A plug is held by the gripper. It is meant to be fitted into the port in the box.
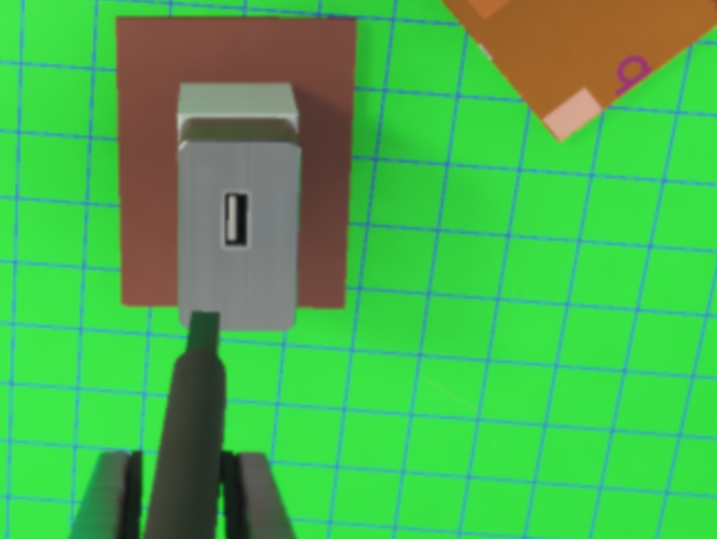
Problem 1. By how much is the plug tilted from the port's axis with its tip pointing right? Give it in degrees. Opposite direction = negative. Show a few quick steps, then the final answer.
Tip at (205, 345)
30 mm back along its center line: (188, 475)
If it were straight, that would be at (203, 475)
The difference has a component of 15.0 px left
At about 7.95 px/mm, that's 15.0 / 7.95 = 1.9 mm
Its back end leans asin(1.9 / 30) = 4° that way, so its tip points right
Final answer: 4

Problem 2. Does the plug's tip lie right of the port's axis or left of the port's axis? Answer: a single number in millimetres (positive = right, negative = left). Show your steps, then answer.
Tip at (205, 345), port at (236, 219)
Gap along the axis ≈ 58.4 mm
Pushed straight in, it lands at (207, 195)
Its miss has a component of 28.4 px left
Scale that way ≈ 4.7 px/mm
Offset = 28.4 / 4.7 = 6.0 mm
Final answer: -6.0

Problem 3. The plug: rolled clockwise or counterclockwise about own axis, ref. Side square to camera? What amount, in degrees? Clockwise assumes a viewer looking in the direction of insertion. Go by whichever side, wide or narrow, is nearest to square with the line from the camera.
counterclockwise, 6 degrees

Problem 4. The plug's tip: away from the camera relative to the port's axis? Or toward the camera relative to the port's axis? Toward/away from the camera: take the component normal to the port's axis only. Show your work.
Tip at (205, 345), port at (236, 219)
Gap along the axis ≈ 58.4 mm
Pushed straight in, it lands at (207, 195)
Its miss has a component of 25.1 px toward the camera
Scale that way ≈ 4.36 px/mm
Offset = 25.1 / 4.36 = 5.8 mm
Final answer: toward
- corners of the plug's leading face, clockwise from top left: (191, 309), (220, 311), (219, 380), (190, 378)
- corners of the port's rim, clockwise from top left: (225, 193), (247, 193), (247, 246), (224, 246)
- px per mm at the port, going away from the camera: 4.3
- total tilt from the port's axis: 4 degrees
